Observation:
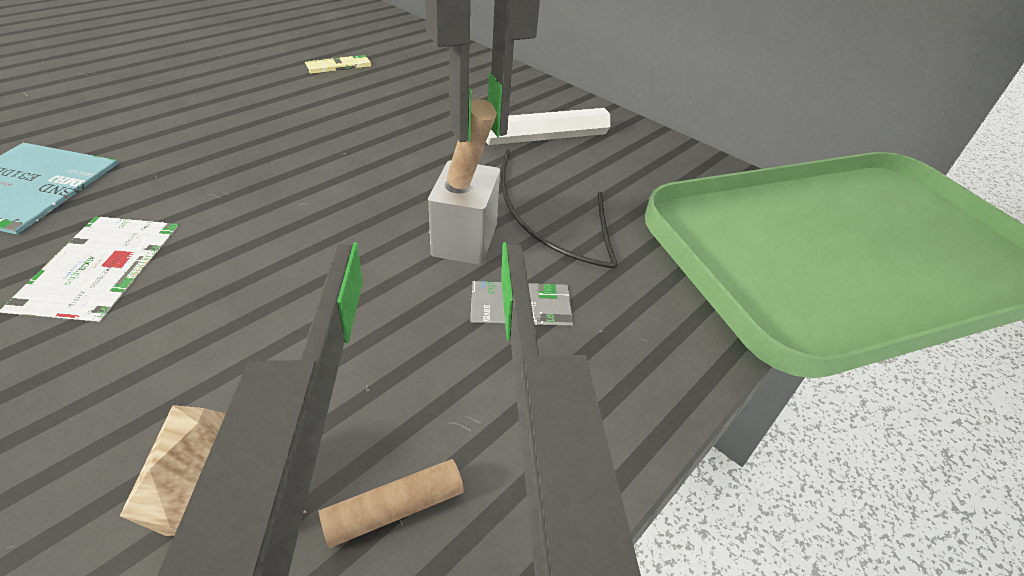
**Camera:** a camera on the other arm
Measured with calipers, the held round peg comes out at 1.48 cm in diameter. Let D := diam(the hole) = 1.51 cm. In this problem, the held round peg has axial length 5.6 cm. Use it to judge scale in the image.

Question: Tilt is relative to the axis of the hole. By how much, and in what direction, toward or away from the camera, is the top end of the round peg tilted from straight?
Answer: 17° toward the camera
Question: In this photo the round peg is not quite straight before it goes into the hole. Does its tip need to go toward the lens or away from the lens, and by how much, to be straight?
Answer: Toward the lens, 17°
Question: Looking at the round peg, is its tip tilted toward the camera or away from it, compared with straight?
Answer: away
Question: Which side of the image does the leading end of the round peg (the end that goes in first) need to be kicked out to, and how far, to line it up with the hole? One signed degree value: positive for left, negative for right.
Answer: -13°
